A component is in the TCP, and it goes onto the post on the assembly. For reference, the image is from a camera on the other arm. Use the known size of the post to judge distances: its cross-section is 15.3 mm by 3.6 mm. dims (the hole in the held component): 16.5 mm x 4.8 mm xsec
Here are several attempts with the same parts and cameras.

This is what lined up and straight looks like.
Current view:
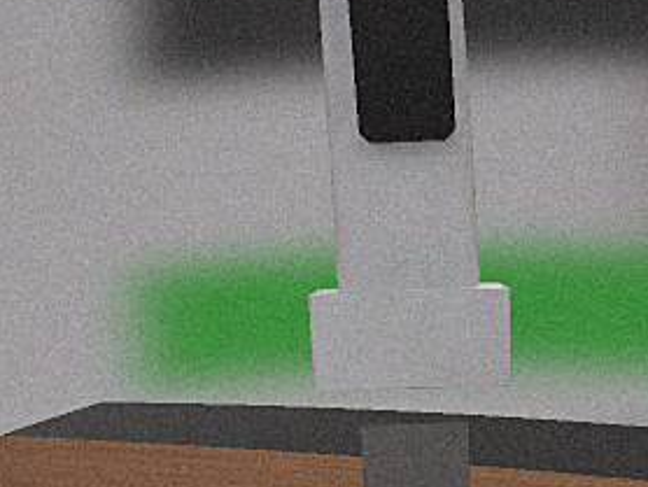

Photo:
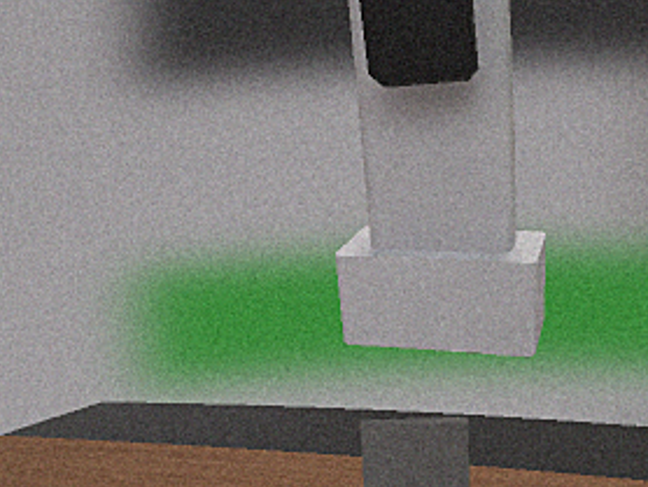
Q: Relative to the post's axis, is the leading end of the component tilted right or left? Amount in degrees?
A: 0 degrees
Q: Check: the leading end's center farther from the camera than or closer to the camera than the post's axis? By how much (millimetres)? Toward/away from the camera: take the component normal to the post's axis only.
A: 1.6 mm farther
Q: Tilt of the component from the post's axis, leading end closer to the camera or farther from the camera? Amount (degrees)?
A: 17 degrees farther
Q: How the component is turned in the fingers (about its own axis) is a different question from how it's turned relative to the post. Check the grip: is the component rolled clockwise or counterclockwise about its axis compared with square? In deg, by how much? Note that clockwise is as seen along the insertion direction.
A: 1 degree counterclockwise
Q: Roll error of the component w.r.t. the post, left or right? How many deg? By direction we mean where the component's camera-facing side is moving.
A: 15 degrees left

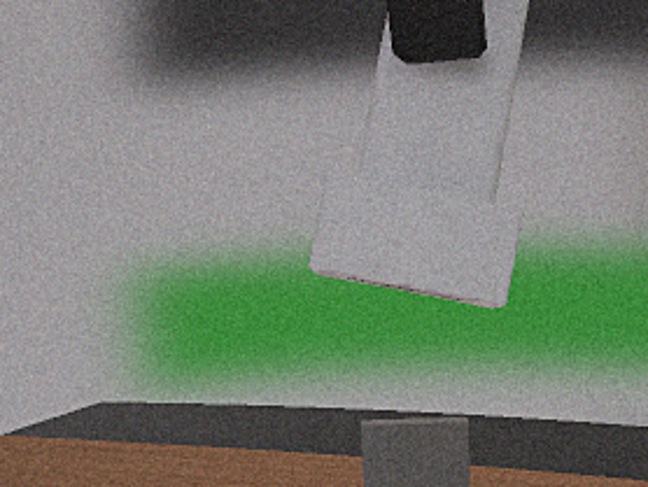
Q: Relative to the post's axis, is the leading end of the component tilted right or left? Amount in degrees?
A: 13 degrees left
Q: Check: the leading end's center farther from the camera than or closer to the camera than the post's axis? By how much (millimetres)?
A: 0.5 mm farther
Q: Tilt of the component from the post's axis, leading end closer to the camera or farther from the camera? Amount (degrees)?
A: 6 degrees closer
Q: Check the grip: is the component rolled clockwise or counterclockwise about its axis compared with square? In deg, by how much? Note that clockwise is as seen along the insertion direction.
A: 17 degrees counterclockwise
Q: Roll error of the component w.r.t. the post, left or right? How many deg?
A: 0 degrees

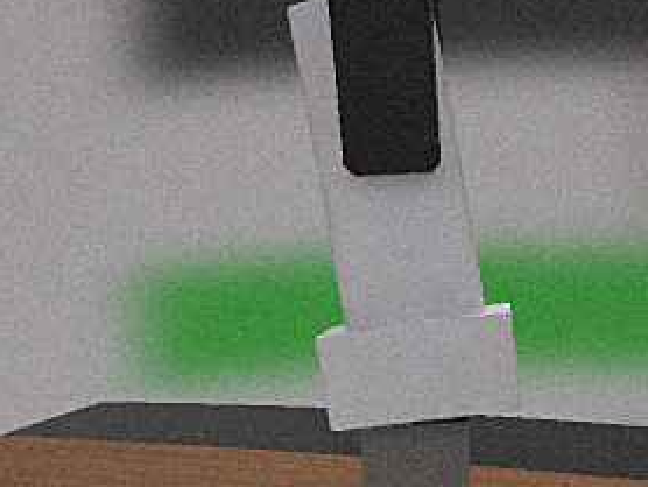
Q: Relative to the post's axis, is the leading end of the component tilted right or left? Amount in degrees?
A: 6 degrees right
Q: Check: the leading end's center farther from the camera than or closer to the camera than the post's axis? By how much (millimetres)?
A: 0.0 mm
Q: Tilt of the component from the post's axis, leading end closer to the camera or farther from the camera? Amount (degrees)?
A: 0 degrees
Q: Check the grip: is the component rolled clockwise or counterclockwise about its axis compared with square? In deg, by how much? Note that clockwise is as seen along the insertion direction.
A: 0 degrees
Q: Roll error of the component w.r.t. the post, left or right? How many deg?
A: 7 degrees left
